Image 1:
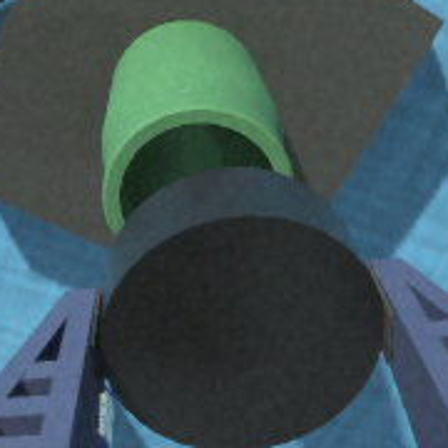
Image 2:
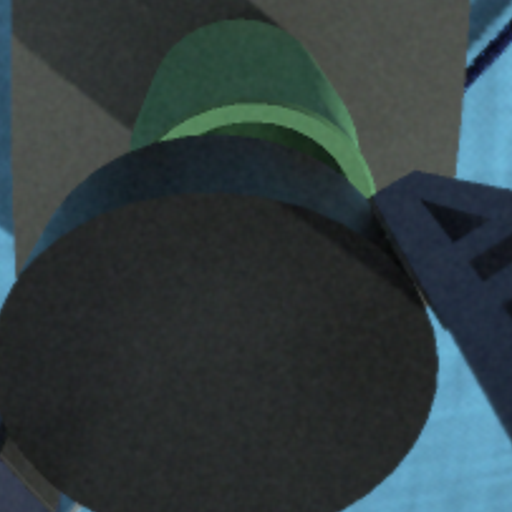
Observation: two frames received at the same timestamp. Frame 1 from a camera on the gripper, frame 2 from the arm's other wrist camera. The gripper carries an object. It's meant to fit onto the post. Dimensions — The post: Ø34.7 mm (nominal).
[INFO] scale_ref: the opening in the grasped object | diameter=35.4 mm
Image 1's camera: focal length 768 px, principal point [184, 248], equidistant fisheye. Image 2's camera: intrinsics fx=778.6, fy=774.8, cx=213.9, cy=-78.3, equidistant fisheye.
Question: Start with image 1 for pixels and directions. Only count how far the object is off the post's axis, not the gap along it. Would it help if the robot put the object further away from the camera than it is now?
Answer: No
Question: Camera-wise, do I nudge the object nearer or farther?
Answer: nearer
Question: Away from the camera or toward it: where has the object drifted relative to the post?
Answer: Away from it
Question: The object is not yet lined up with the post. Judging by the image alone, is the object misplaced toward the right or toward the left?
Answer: Toward the right
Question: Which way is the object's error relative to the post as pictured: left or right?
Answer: Right
